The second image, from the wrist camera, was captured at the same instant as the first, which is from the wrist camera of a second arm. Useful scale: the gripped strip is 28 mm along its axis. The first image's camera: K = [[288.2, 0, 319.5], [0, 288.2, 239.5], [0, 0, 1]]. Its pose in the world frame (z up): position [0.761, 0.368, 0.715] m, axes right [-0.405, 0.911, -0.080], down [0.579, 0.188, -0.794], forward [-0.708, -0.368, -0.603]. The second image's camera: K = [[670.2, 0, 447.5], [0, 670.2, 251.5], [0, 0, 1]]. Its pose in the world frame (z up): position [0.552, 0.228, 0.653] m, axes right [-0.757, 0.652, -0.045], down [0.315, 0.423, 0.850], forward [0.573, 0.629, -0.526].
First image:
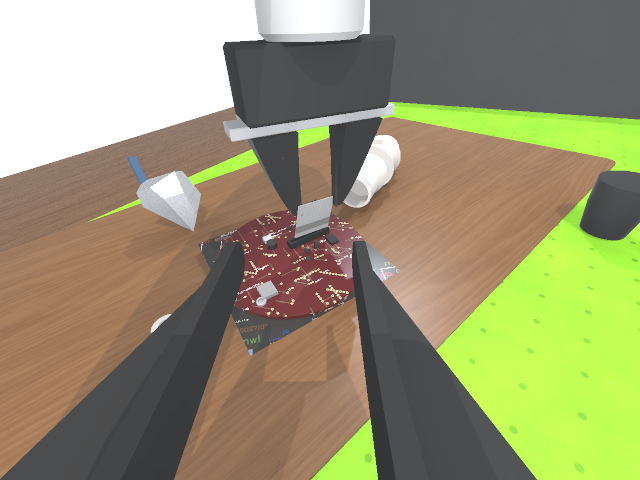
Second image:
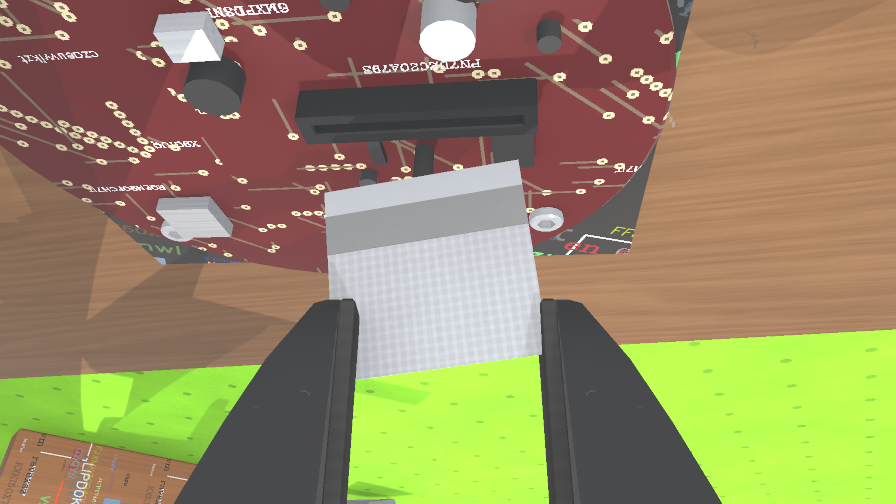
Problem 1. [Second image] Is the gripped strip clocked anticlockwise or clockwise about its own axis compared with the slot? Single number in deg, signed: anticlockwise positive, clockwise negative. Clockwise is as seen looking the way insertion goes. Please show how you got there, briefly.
Across its leading end, its midline runs from (328, 193) to (515, 161)
Matched to the slot, that would run from (326, 191) to (515, 163)
So it's rolled about 3° anticlockwise
So: 3
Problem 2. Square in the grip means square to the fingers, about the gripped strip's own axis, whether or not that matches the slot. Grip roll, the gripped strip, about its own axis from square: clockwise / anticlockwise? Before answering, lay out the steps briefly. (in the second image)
Across its leading end, its midline runs from (328, 193) to (515, 161)
Square in the fingers, that would run from (324, 186) to (515, 168)
So it's rolled about 9° anticlockwise
So: anticlockwise
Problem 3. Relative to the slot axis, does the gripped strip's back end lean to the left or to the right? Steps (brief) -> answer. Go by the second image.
Leading end at (420, 177)
20 mm back along its center line: (433, 307)
If it were straight, that would be at (412, 302)
The difference has a component of 22.2 px to the right
At about 7.37 px/mm, that's 22.2 / 7.37 = 3.0 mm
Its back end leans asin(3.0 / 20) = 9° that way, so its leading end points to the left
So: right
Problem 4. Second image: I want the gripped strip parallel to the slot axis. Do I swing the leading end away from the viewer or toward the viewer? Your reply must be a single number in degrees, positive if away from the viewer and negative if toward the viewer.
6
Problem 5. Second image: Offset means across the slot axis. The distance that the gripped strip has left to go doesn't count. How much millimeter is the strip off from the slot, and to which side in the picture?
1.1 mm to the right
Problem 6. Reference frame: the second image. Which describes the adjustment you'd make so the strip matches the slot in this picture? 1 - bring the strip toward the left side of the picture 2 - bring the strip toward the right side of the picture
1
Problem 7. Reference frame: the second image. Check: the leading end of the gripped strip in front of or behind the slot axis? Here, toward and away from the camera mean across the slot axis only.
behind
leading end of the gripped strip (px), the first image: (311, 231)
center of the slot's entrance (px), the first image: (308, 233)
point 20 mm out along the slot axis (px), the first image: (306, 212)
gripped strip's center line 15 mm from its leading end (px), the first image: (314, 216)
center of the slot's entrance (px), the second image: (416, 126)
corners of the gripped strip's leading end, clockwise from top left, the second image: (327, 192), (515, 160), (515, 162), (328, 194)
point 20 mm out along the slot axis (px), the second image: (407, 248)
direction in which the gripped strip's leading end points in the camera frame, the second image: [-0.11, -0.93, 0.35]
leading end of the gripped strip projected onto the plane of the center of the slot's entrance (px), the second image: (422, 147)
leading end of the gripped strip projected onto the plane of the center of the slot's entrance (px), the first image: (312, 237)
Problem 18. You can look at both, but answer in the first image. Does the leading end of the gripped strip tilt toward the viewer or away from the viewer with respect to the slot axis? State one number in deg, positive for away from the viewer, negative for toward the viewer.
3
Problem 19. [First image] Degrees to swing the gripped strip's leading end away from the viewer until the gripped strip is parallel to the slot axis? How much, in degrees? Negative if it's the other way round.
-3
